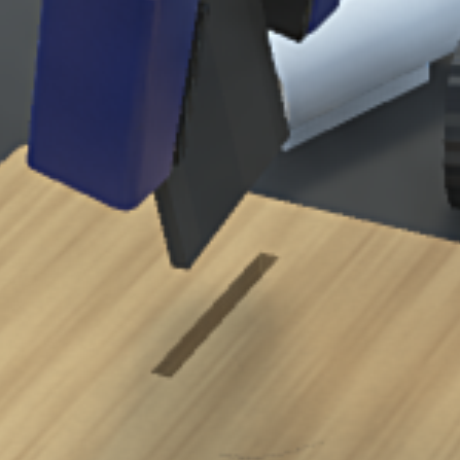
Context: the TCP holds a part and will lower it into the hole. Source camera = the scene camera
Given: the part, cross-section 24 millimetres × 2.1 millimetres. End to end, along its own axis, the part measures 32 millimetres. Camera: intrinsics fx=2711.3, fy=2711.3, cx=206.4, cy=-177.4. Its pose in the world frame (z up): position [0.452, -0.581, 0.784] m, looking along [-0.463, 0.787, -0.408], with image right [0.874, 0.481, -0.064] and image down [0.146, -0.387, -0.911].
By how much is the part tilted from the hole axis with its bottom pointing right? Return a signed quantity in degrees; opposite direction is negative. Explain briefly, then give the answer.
Bottom at (233, 201)
10 mm back along its center line: (215, 126)
If it were straight, that would be at (227, 120)
The difference has a component of 12.1 px left
At about 9.42 px/mm, that's 12.1 / 9.42 = 1.3 mm
Its tail end leans asin(1.3 / 10) = 7° that way, so its bottom points right
=> 7
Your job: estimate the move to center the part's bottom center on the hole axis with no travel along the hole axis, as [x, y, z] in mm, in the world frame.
[1.8, -8.0, 0.0]
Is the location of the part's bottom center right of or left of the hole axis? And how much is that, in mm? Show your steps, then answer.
Bottom at (233, 201), hole at (217, 312)
Gap along the axis ≈ 8.8 mm
Pushed straight in, it lands at (237, 270)
Its miss has a component of 23.7 px right
Scale that way ≈ 9.28 px/mm
Offset = 23.7 / 9.28 = 2.6 mm
=> right, 2.6 mm
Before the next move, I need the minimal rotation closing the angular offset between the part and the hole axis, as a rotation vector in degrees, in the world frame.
[-7, 4, 0]
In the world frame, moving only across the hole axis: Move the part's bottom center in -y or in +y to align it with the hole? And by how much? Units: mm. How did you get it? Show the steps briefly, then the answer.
Move right ≈ -2.6 mm, along [0.86, 0.51, 0.00]
Move away from the camera ≈ -7.8 mm, along [-0.51, 0.86, 0.00]
y: -2.6 × 0.51 + -7.8 × 0.86 = -8.0 mm
=> -y, 8.0 mm
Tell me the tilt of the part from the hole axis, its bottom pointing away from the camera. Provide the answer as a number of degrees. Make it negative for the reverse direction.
4
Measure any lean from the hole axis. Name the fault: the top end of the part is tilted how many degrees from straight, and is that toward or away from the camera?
4 degrees toward the camera
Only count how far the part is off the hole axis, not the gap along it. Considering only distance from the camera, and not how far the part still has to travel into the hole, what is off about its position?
It is too far from the camera
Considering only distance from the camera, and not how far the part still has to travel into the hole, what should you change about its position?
Move it closer to the camera
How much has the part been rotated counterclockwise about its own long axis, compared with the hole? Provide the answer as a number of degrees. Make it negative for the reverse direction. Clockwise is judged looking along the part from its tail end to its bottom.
0
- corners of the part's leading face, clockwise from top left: (274, 135), (290, 137), (189, 271), (171, 268)
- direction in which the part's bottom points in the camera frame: [0.19, 0.86, 0.47]
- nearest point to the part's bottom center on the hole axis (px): (211, 242)
